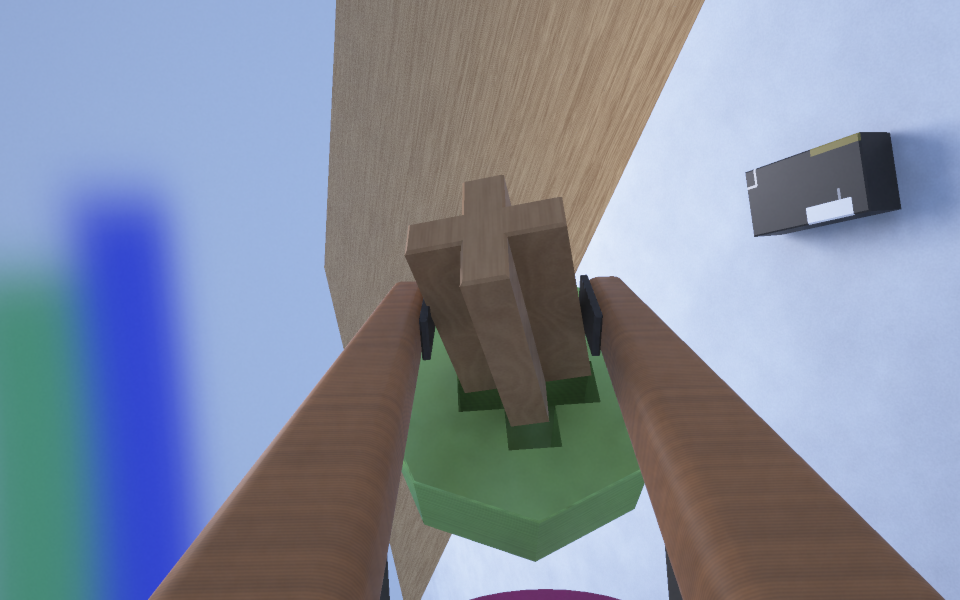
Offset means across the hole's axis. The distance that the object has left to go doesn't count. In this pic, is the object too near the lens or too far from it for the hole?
Too far

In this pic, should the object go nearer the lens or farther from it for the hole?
Nearer

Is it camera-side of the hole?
No.

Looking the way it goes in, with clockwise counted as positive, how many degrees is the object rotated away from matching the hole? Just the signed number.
+3

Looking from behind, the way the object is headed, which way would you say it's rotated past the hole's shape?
Clockwise.

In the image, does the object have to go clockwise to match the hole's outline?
No.

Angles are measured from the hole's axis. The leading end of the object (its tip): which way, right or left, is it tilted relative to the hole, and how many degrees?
Right, 12°
